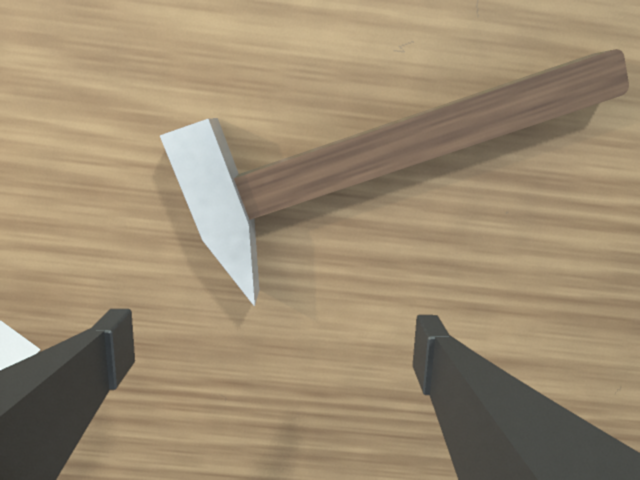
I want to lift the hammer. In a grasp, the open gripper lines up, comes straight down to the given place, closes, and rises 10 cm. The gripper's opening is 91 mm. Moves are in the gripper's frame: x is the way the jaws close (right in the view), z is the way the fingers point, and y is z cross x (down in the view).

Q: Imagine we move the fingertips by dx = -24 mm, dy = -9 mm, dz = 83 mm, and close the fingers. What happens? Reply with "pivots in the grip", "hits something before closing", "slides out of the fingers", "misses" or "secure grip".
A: secure grip

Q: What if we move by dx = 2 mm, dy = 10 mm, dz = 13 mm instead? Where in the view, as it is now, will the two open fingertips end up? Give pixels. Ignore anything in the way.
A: (152, 344) and (408, 349)
